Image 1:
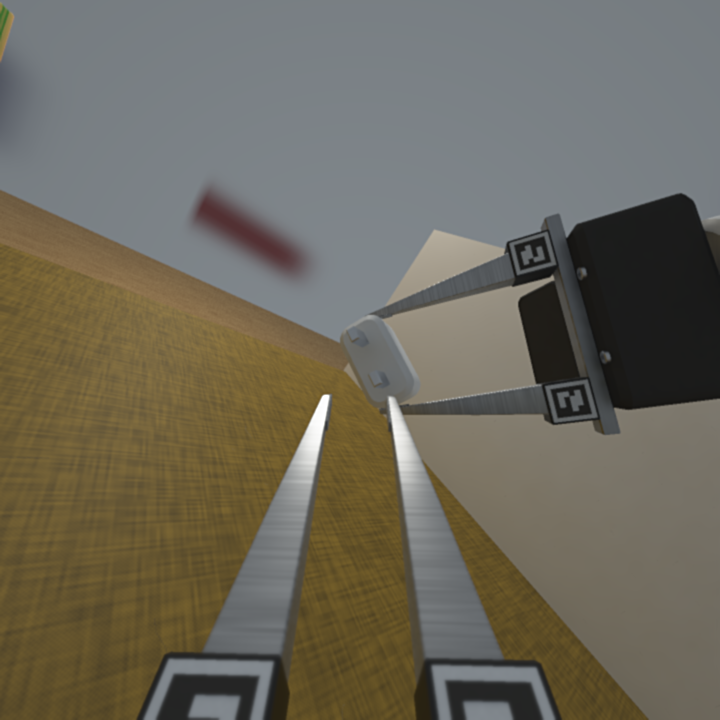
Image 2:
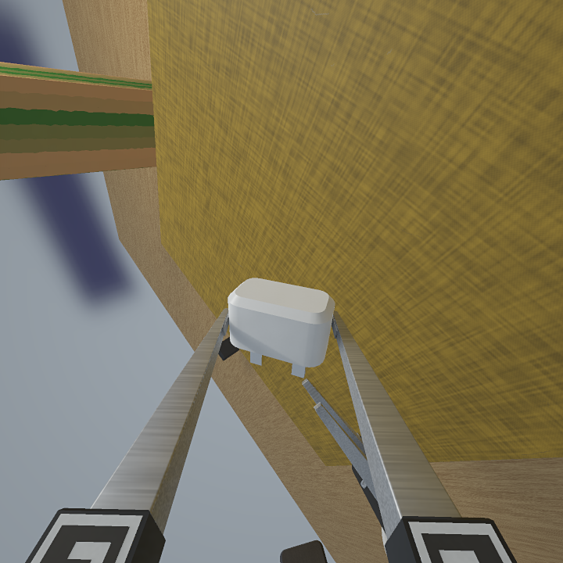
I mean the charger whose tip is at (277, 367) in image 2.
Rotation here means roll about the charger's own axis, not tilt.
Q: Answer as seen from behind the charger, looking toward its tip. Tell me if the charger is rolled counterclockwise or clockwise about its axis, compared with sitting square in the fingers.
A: clockwise
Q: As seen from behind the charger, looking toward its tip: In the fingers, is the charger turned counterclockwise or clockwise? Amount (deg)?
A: 18° clockwise
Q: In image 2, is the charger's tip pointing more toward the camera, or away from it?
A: away
